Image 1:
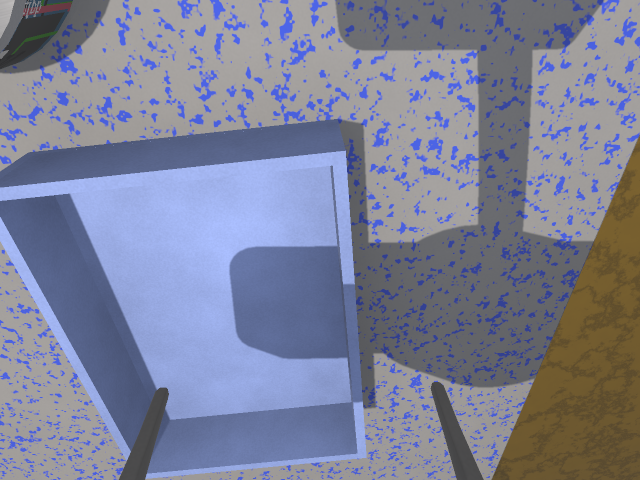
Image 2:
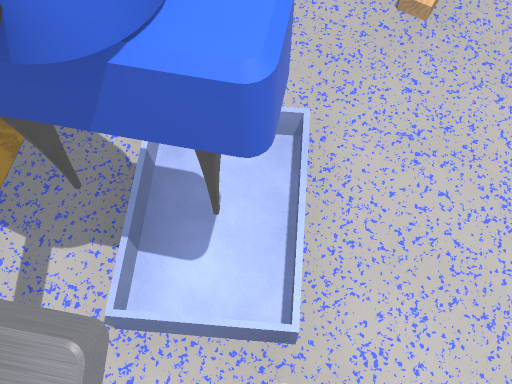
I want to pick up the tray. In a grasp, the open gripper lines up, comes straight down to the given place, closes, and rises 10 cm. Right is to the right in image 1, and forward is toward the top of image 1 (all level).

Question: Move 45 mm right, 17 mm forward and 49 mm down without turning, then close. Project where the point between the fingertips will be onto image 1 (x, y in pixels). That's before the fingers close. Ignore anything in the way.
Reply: (423, 242)

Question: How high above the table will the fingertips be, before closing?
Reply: 15 mm

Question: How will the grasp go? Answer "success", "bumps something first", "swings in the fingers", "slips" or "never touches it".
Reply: success
